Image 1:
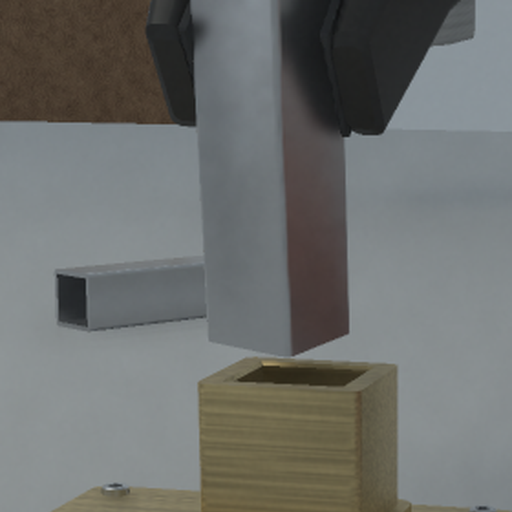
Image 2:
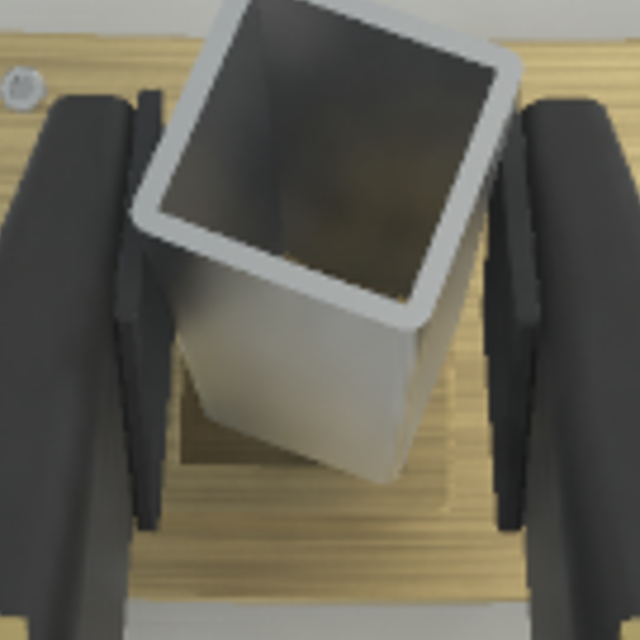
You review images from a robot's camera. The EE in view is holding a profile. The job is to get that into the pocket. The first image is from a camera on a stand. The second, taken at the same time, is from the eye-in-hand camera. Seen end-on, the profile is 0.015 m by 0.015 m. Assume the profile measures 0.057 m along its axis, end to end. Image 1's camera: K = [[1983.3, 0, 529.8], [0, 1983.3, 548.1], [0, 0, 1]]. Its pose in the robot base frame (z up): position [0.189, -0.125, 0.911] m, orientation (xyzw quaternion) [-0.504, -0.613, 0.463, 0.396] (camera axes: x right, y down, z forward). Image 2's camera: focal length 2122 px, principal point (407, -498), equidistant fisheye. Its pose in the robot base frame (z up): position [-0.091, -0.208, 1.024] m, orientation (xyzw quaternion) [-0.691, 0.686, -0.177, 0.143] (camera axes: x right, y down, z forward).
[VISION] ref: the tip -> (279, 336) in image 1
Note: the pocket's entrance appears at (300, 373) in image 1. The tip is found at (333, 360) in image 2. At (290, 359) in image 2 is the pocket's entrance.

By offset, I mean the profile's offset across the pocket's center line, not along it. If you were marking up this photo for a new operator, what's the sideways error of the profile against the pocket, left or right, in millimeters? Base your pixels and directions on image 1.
Left, 3 mm
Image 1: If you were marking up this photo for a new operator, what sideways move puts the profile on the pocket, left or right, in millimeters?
Right, 3 mm
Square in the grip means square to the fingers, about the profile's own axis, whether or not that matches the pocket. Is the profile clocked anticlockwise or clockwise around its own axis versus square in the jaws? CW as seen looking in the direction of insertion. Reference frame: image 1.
clockwise
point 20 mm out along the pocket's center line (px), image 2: (288, 344)
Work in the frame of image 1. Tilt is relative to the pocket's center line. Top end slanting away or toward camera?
toward
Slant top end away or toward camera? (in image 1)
away
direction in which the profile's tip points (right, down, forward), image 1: [-0.01, 0.92, 0.39]
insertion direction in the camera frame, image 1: [-0.02, 0.97, 0.26]
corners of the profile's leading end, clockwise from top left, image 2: (275, 233), (465, 303), (394, 489), (198, 415)
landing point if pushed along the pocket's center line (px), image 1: (279, 372)
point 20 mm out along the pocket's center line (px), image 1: (299, 233)
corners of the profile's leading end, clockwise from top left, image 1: (204, 340), (270, 316), (352, 332), (288, 358)
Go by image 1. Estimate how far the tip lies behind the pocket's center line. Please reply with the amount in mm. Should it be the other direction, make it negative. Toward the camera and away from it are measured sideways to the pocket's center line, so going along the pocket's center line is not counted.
1
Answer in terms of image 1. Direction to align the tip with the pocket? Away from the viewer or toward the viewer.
toward
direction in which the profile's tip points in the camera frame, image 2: [-0.03, 0.56, 0.83]
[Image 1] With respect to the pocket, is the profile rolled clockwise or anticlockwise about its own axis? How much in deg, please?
21.0 degrees clockwise
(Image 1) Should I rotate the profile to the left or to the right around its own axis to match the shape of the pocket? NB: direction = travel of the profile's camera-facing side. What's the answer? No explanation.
right
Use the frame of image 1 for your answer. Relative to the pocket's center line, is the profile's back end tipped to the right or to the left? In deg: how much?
1.3 degrees left
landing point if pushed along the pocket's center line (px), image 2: (332, 363)
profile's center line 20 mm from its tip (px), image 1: (274, 198)
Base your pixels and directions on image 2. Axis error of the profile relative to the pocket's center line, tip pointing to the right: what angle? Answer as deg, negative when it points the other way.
1.0
